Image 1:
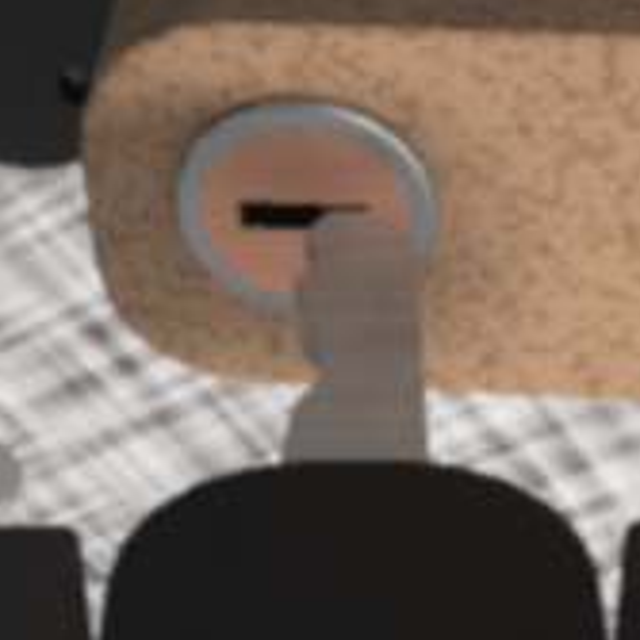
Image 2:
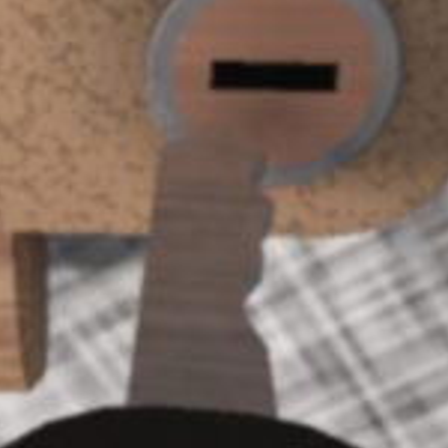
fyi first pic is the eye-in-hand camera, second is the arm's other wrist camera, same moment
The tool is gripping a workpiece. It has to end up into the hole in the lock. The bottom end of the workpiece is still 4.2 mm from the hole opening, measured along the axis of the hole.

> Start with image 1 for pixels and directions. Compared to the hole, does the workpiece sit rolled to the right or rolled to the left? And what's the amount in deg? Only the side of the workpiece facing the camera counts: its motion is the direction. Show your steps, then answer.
Across its leading end, its midline runs from [329, 224] to [368, 224]
Matched to the hole, that would run from [329, 224] to [368, 224]
So it's rolled about 0°
So: 0°

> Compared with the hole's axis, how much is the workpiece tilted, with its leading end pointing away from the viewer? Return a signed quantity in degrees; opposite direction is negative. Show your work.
If it were straight, the workpiece would be seen about 39° from end-on
It's seen about 30° from end-on
Its back end leans 39 - 30 = 9° toward the viewer, so its leading end points away from the viewer
So: +9

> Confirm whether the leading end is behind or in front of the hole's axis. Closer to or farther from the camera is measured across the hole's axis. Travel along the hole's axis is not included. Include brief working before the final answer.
Image 1: leading end at [348, 224], hole at [303, 216]
Image 2: leading end at [225, 137], hole at [274, 76]
Let g be the gap along the axis, d the offset away from image 1's camera, and s the offset to the right in image 1
s ≈ 3.1 mm
In image 1 it looks 0.0 mm out along the axis: 0.63 g + 0.78 d - 0.01 s = 0.0
In image 2 it looks 3.5 mm out along the axis: 0.43 g - 0.83 d - 0.35 s = 3.5
Solving: g = 4.2 mm, d = -3.3 mm
So: in front

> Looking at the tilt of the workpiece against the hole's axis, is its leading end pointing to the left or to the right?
left
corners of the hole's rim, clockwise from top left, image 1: [237, 200], [369, 205], [369, 232], [239, 227]
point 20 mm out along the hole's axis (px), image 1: [271, 415]
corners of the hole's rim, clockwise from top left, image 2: [211, 59], [339, 62], [336, 93], [209, 89]
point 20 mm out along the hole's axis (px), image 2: [303, 217]
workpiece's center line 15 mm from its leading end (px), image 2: [214, 276]
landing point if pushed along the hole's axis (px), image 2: [221, 111]
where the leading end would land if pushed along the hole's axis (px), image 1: [354, 185]

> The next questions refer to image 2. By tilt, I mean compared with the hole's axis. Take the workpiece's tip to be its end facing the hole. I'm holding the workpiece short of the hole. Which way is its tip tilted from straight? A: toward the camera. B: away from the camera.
A

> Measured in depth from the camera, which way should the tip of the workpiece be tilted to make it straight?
Away from the camera
